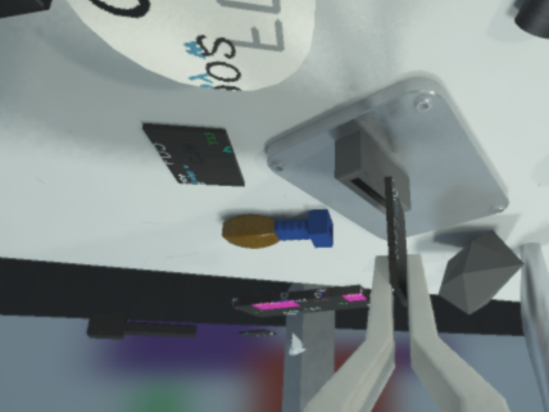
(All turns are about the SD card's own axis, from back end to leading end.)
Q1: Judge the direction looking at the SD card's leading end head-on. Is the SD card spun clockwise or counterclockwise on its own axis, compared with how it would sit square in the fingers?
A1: Clockwise
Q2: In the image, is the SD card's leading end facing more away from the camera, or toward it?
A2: Away
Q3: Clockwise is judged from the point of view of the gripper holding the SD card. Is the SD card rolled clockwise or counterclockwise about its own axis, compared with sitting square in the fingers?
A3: Counterclockwise
